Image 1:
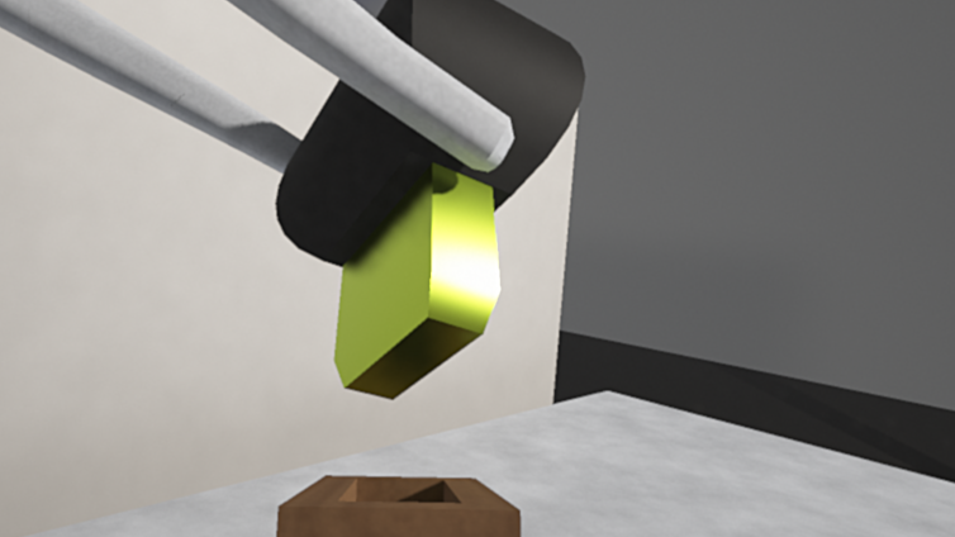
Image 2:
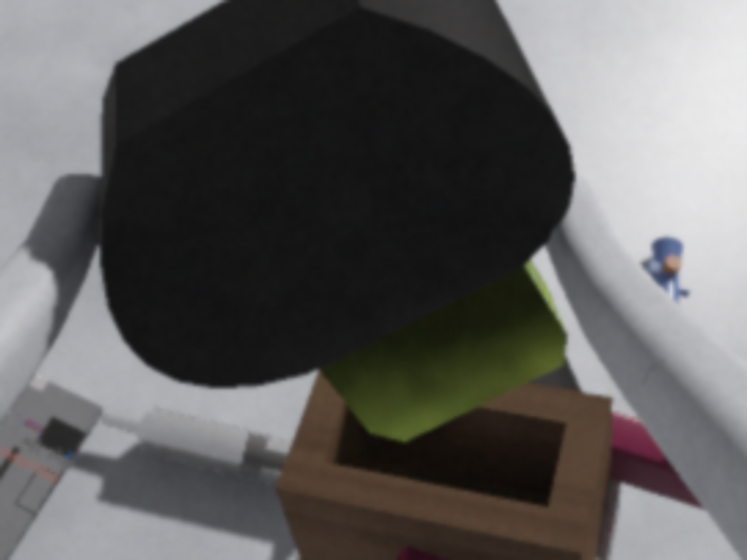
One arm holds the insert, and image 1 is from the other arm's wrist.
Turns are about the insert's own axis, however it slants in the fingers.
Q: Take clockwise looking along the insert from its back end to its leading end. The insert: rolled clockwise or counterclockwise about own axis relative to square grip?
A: counterclockwise
